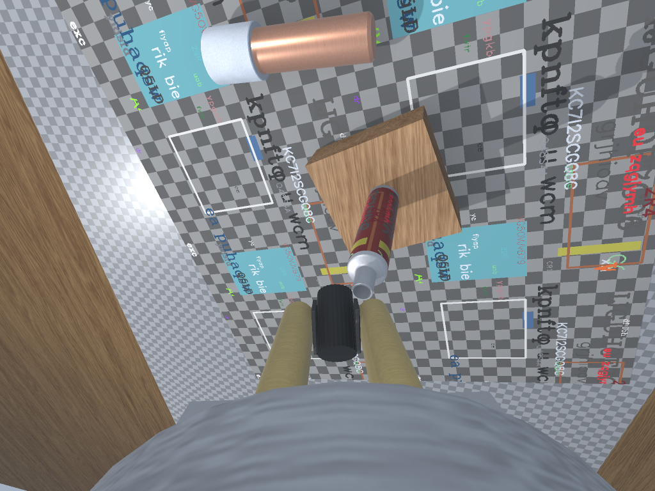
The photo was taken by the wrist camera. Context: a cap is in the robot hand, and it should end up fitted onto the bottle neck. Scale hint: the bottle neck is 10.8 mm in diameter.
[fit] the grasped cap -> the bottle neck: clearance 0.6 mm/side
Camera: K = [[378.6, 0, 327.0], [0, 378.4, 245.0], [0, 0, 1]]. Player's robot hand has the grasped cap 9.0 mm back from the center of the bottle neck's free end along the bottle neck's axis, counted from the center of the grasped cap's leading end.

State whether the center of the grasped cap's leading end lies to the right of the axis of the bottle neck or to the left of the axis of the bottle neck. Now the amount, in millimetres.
left, 12.2 mm

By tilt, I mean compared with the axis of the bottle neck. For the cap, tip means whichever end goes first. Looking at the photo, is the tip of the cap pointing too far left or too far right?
It's pointing too far left.

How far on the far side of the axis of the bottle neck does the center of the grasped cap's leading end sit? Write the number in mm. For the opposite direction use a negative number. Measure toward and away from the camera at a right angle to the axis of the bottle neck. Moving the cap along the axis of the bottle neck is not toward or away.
-2.3

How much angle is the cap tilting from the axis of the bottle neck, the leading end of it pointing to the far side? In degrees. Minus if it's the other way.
-14

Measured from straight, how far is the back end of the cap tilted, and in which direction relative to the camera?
14°, away from the camera

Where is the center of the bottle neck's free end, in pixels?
(361, 292)

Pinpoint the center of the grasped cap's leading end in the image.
(334, 293)

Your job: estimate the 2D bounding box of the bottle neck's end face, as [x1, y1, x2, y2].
[351, 283, 372, 300]

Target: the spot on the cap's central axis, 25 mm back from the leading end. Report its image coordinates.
(336, 343)

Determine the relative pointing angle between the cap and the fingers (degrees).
40°

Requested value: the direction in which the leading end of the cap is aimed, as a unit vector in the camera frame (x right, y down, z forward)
[-0.02, -0.77, 0.64]

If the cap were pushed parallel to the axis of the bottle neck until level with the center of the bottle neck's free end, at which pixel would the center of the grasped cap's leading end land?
(338, 281)

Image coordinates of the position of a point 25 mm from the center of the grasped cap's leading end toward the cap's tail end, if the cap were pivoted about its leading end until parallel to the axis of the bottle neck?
(322, 332)

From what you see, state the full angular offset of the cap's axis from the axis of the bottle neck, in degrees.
21°
